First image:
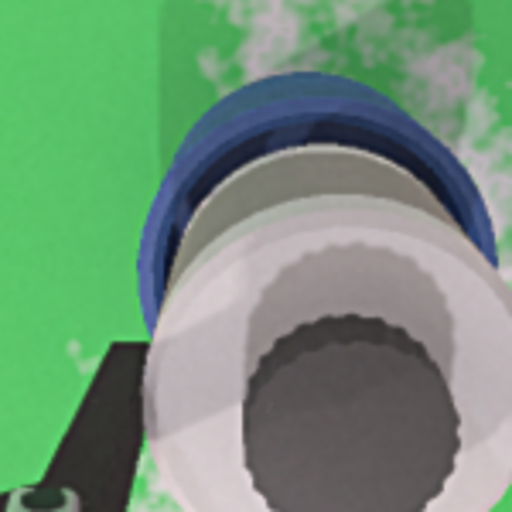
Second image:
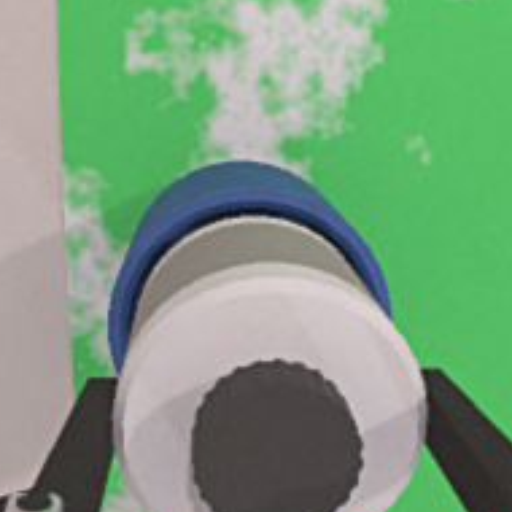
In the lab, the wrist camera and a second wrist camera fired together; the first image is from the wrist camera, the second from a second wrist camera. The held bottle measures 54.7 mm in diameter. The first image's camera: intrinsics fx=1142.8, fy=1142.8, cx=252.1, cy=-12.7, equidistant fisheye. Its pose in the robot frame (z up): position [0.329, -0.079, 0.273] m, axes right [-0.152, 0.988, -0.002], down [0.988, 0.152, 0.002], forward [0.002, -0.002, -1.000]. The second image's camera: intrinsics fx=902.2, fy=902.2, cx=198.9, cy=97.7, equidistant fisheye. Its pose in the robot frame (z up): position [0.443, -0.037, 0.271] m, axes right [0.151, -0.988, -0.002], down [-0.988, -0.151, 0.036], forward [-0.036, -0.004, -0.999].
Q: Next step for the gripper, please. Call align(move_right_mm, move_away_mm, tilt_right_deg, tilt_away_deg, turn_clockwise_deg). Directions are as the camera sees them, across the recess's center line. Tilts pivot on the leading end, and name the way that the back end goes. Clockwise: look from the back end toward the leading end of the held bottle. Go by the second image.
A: align(-0.3, 1.2, 0, 0, 0)
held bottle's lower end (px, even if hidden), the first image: (319, 286)
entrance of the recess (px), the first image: (319, 276)
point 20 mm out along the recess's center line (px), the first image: (325, 305)
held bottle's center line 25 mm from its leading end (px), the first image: (327, 325)
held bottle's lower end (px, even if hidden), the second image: (251, 327)
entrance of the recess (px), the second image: (251, 329)
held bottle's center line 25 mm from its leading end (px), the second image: (258, 361)
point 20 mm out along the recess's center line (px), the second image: (255, 355)
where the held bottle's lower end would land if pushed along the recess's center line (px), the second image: (251, 324)
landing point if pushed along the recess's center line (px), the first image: (318, 283)
